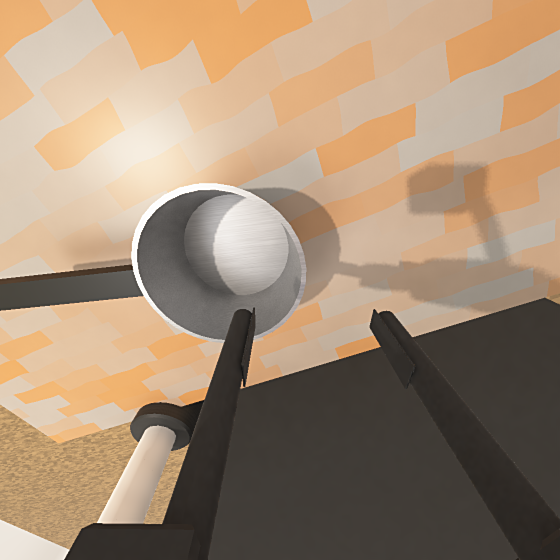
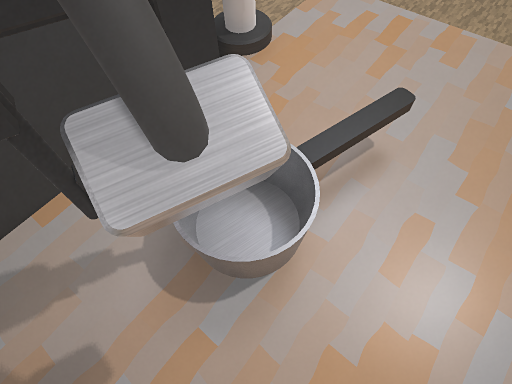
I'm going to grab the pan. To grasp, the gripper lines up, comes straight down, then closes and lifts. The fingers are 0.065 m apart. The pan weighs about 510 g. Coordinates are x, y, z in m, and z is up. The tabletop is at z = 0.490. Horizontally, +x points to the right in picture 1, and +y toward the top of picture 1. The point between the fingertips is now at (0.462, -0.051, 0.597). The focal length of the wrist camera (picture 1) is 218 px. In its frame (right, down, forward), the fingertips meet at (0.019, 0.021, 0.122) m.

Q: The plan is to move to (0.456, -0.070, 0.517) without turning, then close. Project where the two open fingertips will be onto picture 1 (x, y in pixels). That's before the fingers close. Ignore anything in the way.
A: (259, 282) and (329, 283)

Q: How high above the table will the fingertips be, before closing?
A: 0.027 m

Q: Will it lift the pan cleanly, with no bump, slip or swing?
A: No.

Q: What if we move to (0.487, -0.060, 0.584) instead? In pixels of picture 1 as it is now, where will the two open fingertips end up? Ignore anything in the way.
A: (297, 315) and (400, 316)

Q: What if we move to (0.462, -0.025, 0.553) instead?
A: (260, 248) and (354, 249)

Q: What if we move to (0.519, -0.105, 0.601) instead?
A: (347, 389) and (447, 390)
